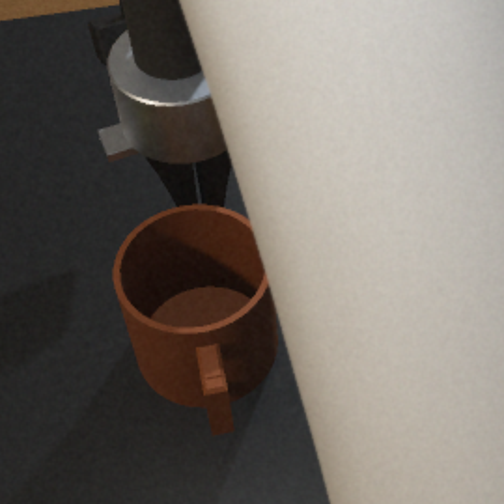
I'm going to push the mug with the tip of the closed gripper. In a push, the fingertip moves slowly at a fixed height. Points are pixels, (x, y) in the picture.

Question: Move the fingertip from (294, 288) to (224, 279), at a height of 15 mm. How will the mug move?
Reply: It slides, and turns counterclockwise by about 30° (seen from above).
